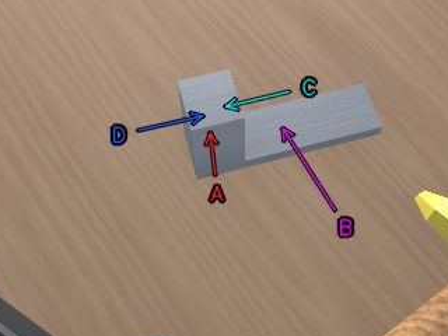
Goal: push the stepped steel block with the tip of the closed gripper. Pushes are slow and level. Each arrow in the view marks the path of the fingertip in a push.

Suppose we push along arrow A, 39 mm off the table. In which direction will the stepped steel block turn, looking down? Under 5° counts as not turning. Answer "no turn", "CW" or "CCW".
CW
